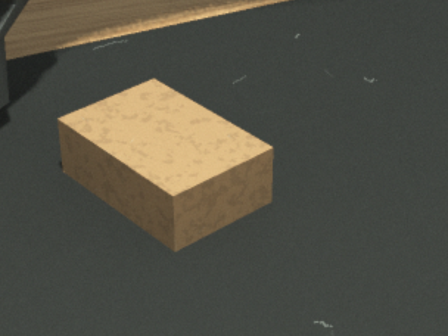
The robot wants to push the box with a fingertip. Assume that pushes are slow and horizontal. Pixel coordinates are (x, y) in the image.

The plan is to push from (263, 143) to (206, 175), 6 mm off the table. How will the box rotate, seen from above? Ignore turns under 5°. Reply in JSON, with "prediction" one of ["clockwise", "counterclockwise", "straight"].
{"prediction": "clockwise"}
